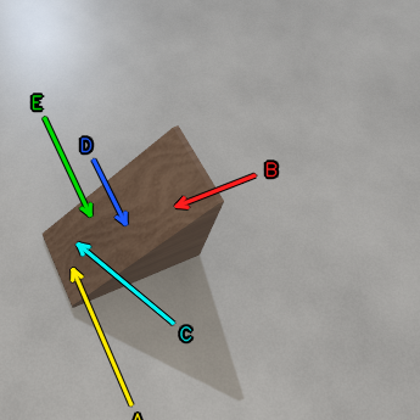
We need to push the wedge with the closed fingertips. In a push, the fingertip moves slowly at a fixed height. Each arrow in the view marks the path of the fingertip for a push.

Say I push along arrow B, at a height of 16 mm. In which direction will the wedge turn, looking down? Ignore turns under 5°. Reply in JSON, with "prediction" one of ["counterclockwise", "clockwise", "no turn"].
{"prediction": "no turn"}
